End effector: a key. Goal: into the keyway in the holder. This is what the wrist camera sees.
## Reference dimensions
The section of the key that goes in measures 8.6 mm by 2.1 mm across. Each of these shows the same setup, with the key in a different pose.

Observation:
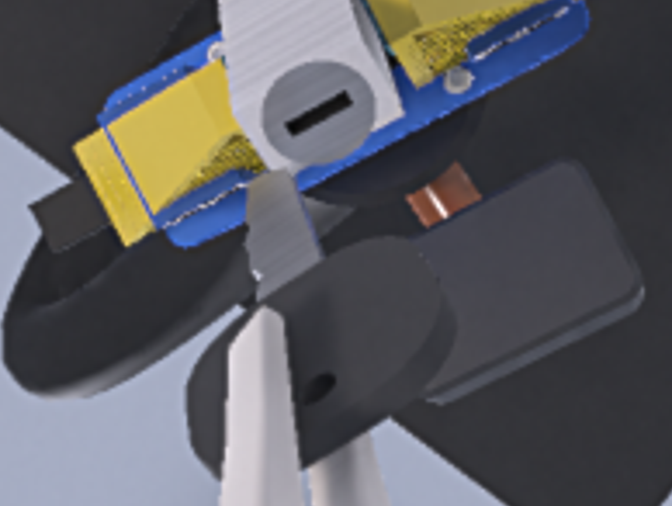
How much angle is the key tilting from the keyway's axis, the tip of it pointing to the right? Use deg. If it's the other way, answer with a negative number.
-4

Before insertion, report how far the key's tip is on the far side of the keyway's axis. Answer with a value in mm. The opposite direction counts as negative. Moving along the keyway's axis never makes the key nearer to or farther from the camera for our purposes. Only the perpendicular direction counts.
6

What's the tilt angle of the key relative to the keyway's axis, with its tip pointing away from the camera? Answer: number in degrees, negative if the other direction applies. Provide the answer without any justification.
9

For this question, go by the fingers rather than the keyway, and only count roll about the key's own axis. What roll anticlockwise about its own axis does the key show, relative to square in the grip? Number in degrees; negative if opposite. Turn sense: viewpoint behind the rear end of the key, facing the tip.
-22

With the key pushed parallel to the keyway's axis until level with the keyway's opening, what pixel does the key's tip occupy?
[257, 166]

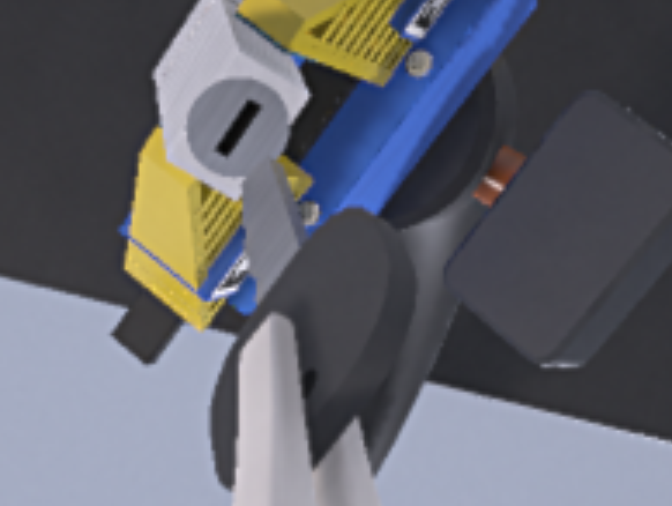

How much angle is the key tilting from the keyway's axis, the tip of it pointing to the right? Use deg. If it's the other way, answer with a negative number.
0

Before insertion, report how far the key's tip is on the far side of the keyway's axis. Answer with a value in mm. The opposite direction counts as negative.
0

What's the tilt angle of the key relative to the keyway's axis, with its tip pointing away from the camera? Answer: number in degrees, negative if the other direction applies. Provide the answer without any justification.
0

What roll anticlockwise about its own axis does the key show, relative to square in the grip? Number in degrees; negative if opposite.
0

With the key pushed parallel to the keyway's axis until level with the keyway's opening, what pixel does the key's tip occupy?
[238, 128]

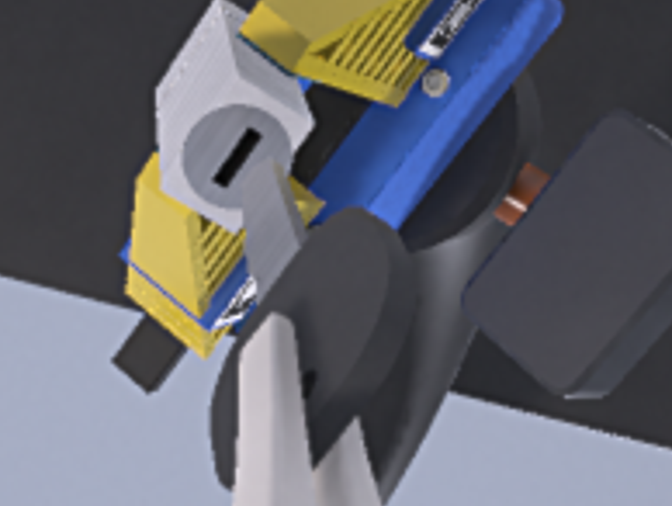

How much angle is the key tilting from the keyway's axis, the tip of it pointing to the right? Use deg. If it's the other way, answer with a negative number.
-1

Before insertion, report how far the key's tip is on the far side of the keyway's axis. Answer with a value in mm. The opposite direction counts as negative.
0

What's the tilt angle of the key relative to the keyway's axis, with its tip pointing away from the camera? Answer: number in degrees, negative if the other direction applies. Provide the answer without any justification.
0

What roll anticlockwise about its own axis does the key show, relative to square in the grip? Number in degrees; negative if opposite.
0

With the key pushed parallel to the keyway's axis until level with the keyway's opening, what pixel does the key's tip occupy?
[248, 158]

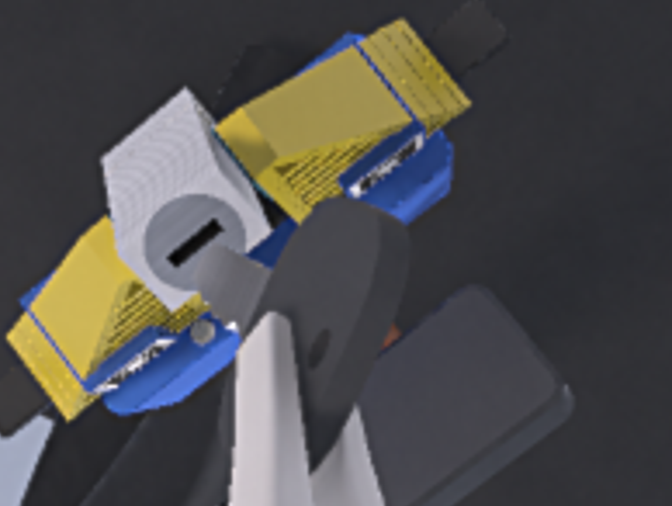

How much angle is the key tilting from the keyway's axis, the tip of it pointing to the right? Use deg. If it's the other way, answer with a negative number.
-10

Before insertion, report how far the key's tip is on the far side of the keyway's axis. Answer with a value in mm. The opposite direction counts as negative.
-2

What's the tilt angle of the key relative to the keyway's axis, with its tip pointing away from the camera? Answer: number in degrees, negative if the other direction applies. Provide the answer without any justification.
12

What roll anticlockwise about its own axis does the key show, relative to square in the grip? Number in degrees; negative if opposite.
6

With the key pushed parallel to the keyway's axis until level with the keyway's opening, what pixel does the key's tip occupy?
[190, 232]
